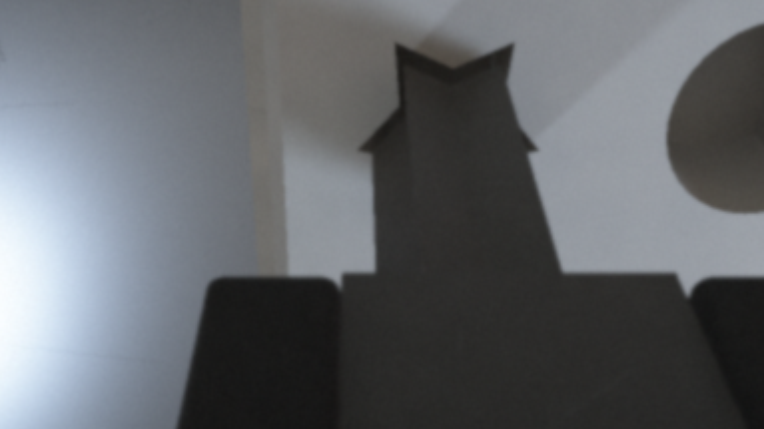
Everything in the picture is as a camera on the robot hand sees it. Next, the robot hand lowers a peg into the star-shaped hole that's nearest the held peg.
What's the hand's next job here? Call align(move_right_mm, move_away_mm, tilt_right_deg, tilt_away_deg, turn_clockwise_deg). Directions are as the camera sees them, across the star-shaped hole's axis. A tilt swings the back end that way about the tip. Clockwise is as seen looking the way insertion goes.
align(0.3, -0.5, 0, -2, 0)
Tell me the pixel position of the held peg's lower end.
(448,128)
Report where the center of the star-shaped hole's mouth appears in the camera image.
(450,122)
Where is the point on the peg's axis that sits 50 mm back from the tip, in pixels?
(494,400)
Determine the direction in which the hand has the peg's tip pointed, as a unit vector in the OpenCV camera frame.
[0.00, -0.64, 0.77]
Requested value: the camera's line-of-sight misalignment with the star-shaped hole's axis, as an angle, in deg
22.5°
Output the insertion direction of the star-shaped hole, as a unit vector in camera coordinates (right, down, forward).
[0.00, -0.62, 0.78]
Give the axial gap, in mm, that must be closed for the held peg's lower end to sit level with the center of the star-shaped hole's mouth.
0.4 mm
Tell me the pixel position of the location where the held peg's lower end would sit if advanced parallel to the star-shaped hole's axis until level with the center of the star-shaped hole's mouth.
(448,127)
